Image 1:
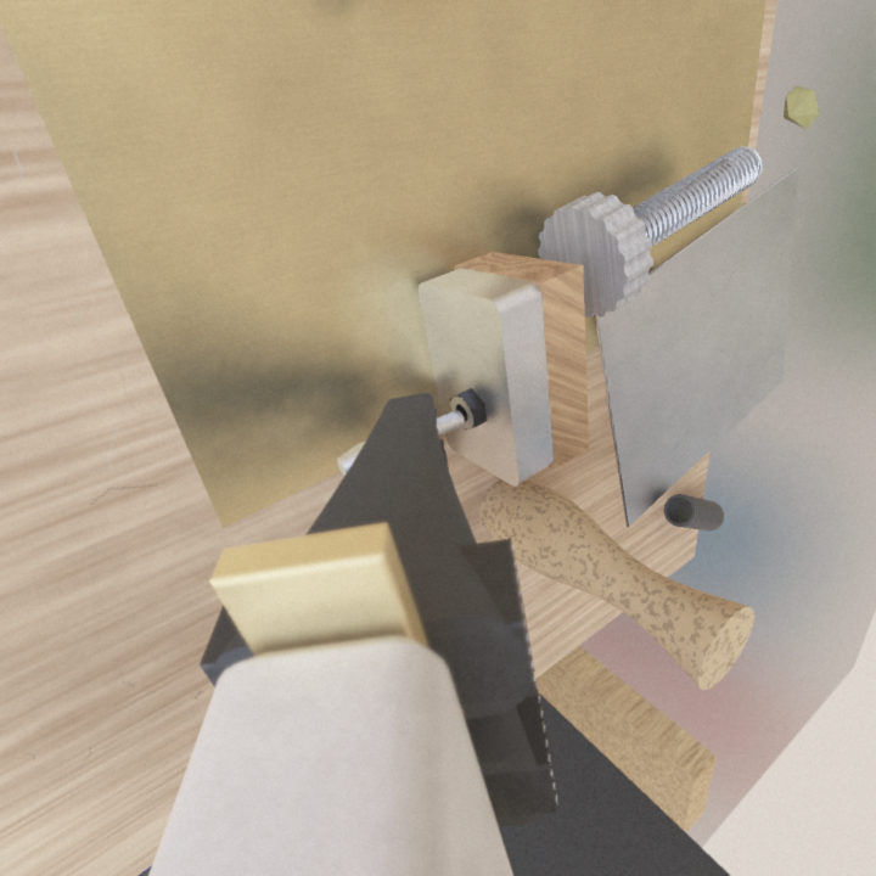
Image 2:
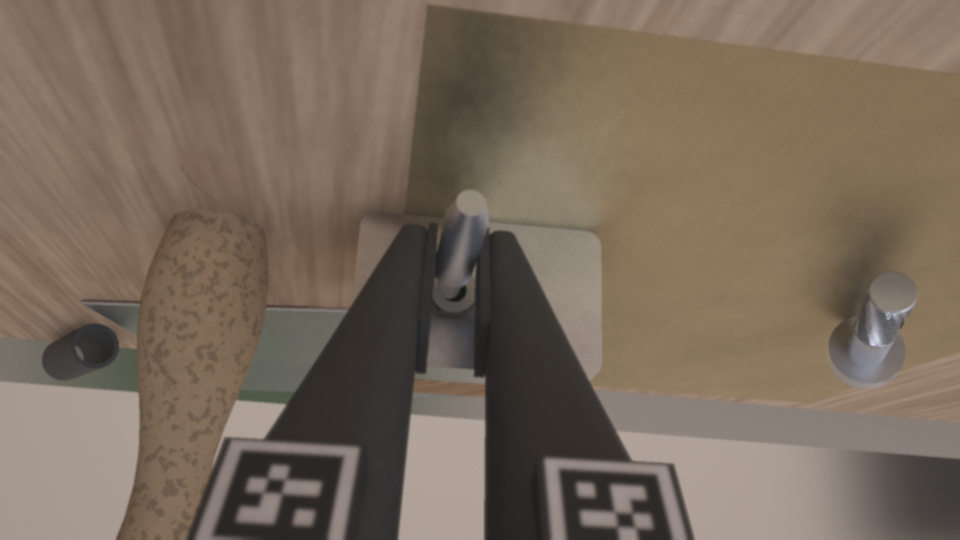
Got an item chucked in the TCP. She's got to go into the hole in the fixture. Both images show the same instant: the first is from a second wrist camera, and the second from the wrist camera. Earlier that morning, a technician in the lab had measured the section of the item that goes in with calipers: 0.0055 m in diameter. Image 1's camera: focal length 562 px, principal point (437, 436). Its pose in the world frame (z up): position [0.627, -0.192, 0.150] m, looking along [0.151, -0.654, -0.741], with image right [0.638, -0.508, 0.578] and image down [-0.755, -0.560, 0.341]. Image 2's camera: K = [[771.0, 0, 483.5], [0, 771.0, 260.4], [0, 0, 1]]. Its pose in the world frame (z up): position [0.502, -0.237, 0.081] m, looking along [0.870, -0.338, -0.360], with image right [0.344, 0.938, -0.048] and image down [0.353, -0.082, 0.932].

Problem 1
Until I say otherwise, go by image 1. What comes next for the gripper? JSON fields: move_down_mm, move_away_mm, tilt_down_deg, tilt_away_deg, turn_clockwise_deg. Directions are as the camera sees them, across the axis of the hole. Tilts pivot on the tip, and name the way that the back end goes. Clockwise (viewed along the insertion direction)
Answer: {"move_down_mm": -1.2, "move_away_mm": -0.8, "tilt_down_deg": 5, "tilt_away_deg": -4, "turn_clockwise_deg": 0}
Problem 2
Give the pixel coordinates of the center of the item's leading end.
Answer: (461, 417)
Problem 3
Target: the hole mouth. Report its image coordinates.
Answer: (461, 412)
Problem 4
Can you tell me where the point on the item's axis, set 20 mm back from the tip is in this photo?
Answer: (406, 440)
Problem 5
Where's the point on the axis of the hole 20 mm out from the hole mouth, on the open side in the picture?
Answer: (409, 439)
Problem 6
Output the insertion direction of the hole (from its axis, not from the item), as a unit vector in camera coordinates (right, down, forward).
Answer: [0.80, -0.42, 0.43]
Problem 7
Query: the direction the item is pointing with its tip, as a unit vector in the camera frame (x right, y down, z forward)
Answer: [0.85, -0.36, 0.37]
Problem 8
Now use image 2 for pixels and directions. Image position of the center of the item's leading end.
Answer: (448, 289)
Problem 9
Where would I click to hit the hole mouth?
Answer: (454, 289)
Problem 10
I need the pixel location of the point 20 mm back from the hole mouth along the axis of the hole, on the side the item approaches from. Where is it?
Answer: (461, 260)
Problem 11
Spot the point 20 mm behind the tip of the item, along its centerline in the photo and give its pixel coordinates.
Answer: (458, 252)
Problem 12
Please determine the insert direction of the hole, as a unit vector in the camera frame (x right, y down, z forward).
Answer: [-0.12, 0.35, 0.93]
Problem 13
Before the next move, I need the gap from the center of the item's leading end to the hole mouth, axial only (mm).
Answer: 0.4
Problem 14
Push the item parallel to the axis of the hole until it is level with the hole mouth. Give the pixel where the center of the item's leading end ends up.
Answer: (447, 289)
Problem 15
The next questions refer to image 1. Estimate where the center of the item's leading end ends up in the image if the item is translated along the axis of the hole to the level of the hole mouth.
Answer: (462, 417)
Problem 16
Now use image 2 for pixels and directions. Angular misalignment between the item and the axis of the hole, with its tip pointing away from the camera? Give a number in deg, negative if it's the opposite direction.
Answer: -6
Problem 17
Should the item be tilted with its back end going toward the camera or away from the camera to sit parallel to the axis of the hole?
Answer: toward
